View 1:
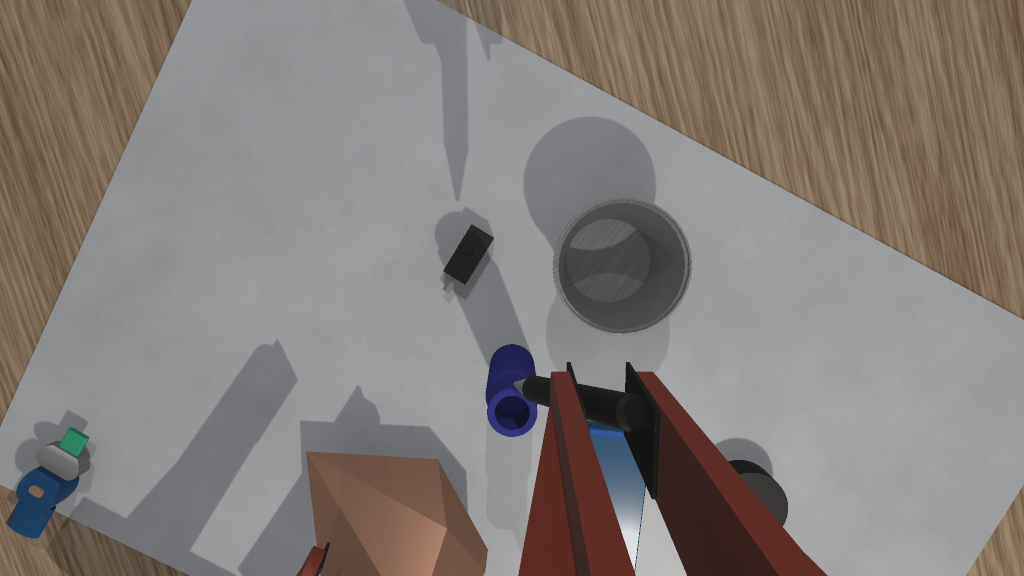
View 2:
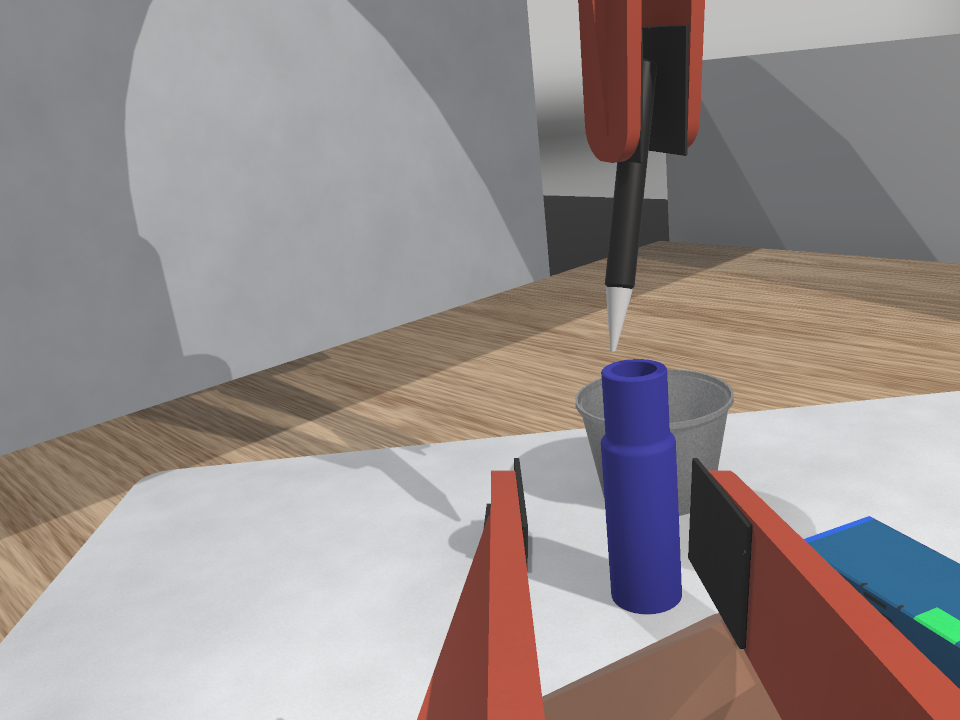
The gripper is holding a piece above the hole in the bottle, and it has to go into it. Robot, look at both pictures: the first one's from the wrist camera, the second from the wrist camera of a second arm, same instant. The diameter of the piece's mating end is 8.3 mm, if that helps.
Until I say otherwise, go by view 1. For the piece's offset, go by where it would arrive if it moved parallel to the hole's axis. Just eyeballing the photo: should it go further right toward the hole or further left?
It should go further left.

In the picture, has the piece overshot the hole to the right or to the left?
It has overshot to the right.

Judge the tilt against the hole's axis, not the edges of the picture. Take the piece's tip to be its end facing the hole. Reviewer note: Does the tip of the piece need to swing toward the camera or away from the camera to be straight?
The tip needs to swing 10° toward the camera.

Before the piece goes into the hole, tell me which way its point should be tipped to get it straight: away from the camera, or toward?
Toward

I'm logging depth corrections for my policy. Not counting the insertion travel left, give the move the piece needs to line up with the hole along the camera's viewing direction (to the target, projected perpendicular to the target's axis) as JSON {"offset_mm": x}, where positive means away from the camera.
{"offset_mm": 12}

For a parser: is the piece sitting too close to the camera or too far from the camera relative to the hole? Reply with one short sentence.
It is too close to the camera.

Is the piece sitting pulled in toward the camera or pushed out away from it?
Pulled in toward the camera, 12 mm.

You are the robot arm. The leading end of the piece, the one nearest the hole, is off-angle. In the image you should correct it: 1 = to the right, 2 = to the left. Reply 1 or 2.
1

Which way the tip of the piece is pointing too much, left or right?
It points too much to the left.
